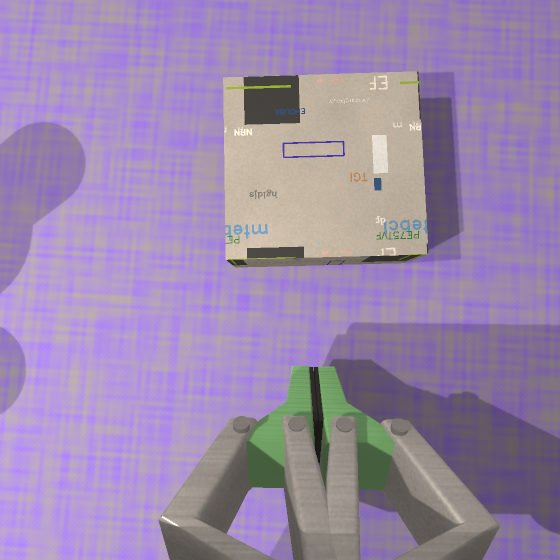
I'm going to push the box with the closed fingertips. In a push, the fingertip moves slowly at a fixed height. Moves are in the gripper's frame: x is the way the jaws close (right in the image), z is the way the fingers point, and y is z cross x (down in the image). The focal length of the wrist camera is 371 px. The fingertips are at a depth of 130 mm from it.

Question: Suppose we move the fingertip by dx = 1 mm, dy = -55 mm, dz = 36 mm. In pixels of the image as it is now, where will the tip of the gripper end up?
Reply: [316, 205]

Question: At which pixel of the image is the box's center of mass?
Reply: [320, 176]

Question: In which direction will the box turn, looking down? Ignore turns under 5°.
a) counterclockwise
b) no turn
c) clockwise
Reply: b
